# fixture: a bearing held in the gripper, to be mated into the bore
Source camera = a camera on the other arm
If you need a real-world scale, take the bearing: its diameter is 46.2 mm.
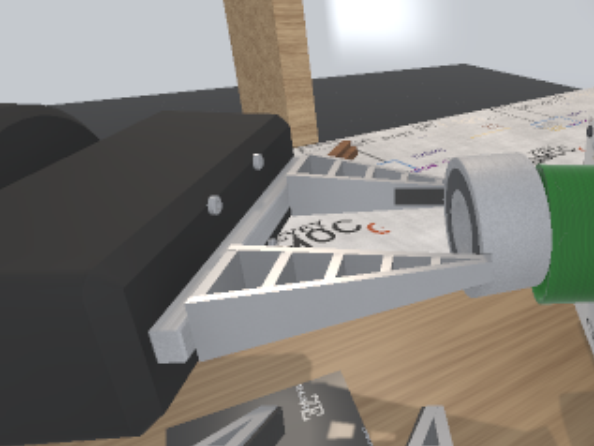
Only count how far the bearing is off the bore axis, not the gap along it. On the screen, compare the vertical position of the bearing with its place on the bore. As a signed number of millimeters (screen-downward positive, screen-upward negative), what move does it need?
+5.2 mm
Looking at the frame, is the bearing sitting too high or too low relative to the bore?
Too high
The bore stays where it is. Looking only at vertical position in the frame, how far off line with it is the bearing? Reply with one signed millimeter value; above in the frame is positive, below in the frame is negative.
+5.2 mm
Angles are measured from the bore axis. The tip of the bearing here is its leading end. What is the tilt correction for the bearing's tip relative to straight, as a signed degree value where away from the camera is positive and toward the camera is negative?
-12°
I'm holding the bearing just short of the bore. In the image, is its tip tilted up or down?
Up
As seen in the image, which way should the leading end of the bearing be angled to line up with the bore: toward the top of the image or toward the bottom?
bottom
